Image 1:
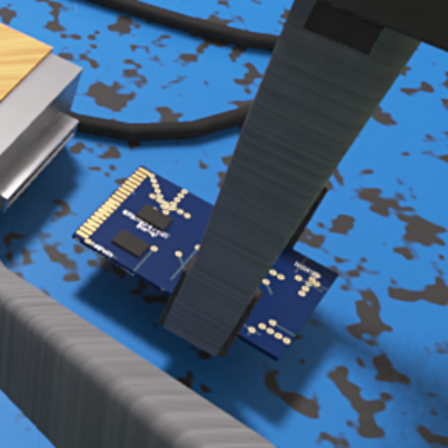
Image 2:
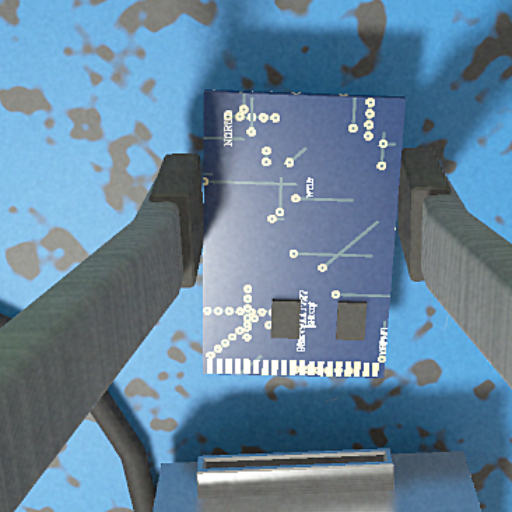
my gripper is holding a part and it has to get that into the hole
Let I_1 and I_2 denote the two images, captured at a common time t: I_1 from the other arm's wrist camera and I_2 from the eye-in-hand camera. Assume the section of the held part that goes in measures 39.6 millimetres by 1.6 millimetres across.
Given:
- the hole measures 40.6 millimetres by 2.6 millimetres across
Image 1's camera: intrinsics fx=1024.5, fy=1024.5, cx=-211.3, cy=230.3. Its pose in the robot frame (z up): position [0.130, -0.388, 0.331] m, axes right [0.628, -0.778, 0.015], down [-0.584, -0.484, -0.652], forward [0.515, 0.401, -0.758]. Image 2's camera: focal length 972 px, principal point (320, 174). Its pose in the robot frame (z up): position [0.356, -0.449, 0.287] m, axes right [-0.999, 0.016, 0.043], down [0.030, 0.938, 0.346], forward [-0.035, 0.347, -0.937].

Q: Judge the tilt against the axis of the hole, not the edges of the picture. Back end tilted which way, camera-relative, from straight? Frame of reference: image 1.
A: Toward the camera.
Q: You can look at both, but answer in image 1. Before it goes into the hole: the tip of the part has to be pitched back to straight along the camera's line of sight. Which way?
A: Toward the lens
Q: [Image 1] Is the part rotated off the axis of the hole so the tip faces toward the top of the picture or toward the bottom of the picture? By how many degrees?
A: up, 2.3°
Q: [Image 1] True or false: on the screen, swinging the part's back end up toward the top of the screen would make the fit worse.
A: False
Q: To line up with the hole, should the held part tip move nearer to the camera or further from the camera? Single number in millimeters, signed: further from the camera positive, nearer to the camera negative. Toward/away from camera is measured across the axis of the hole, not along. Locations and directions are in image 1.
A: 0
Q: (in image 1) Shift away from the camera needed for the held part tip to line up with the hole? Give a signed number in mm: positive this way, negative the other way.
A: 0
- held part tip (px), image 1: (106, 200)
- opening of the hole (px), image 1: (43, 165)
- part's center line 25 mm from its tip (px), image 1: (181, 243)
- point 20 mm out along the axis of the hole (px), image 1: (100, 195)
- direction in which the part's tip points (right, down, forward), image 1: [-0.74, -0.52, 0.44]
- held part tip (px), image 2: (293, 374)
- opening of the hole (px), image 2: (295, 459)
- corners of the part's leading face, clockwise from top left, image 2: (203, 370), (382, 374), (383, 378), (203, 374)
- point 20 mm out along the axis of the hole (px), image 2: (292, 384)
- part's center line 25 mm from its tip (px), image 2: (297, 272)
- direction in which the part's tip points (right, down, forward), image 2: [-0.05, 0.94, 0.35]
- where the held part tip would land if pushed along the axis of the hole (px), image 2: (296, 459)
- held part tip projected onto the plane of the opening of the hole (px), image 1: (42, 166)
